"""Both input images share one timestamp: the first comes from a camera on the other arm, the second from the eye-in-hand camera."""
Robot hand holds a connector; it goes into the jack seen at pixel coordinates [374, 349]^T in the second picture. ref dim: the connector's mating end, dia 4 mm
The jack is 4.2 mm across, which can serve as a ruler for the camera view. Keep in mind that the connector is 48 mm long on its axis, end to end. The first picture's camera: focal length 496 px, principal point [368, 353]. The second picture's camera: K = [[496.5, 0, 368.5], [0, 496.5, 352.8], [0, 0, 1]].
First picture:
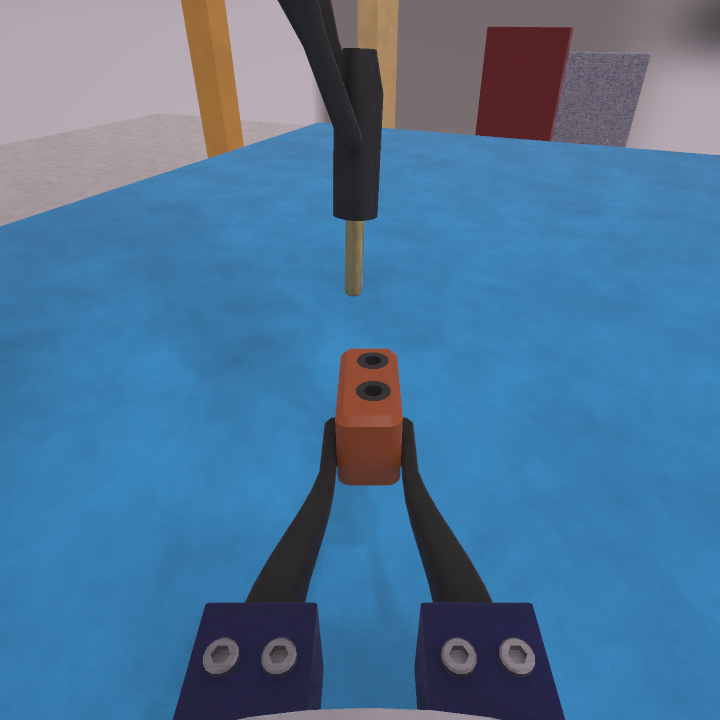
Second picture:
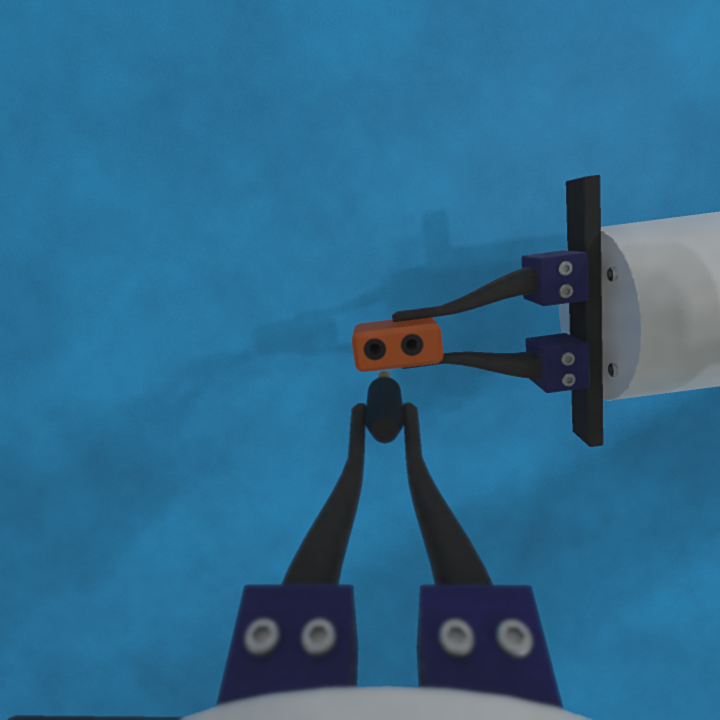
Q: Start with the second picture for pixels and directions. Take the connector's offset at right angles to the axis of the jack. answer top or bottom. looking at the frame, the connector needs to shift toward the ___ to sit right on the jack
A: top
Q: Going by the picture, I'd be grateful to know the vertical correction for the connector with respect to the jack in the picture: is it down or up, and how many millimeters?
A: Up, 4.3 mm
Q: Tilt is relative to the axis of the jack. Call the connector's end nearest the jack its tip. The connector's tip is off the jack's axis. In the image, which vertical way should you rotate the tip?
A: Up
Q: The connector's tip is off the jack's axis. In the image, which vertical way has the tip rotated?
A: Down
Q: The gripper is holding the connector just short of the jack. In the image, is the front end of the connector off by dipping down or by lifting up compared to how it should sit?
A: down
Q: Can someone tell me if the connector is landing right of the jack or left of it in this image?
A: It's landing right of it.
